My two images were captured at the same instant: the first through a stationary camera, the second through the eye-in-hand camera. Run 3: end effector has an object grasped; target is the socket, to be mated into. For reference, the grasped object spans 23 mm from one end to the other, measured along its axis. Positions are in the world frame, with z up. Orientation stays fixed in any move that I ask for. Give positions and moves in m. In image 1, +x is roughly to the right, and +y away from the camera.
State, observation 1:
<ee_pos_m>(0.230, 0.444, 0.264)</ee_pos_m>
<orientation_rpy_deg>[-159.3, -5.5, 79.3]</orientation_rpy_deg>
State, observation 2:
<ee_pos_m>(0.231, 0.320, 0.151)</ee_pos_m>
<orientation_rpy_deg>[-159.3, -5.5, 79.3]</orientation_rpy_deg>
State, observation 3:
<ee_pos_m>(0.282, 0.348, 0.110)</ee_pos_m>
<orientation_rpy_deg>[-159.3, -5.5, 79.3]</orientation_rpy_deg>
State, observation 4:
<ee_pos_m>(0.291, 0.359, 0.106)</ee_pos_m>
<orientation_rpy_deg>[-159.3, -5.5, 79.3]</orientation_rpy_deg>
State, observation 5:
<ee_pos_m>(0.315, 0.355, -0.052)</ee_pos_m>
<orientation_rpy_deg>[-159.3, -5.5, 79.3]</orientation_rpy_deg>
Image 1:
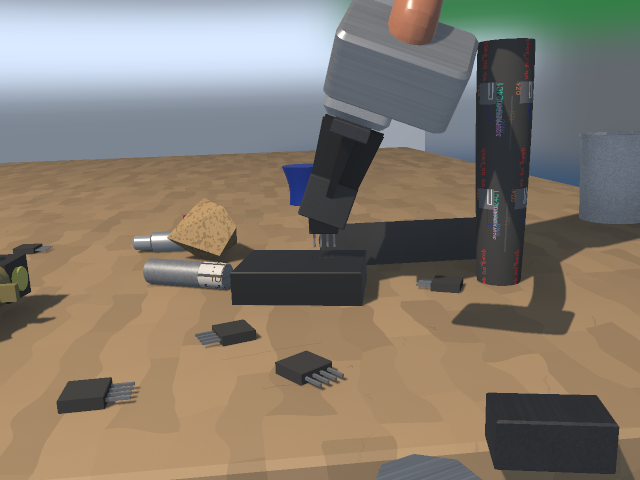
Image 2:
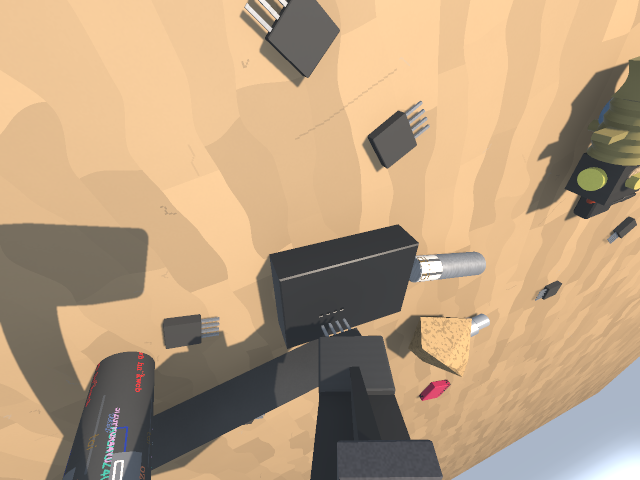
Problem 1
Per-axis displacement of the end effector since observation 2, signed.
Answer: (0.084, 0.035, -0.203)
